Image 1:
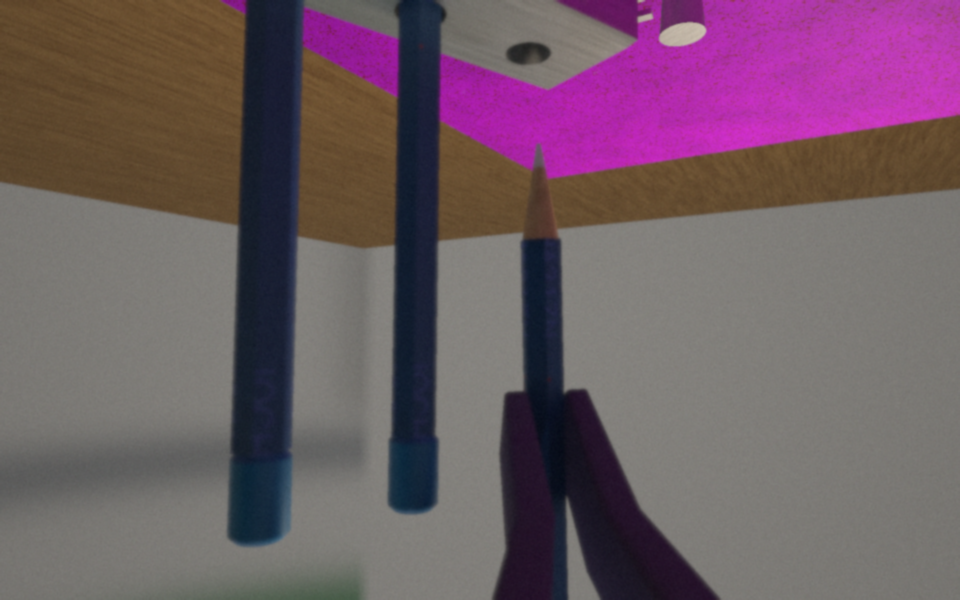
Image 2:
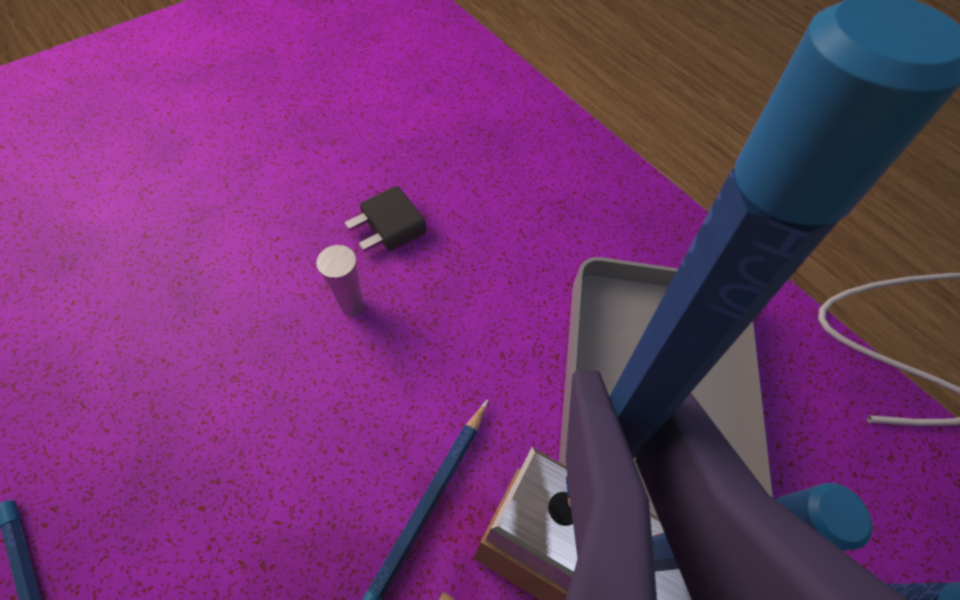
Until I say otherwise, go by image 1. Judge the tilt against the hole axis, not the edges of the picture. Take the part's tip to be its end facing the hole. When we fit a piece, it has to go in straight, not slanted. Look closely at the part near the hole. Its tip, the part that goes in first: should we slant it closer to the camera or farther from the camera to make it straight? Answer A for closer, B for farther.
B
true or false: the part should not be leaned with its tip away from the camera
false
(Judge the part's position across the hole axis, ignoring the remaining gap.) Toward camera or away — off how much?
1.4 mm toward the camera.
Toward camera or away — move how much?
1.4 mm away from the camera.
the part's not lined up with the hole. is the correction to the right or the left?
to the left
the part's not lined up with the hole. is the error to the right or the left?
to the right
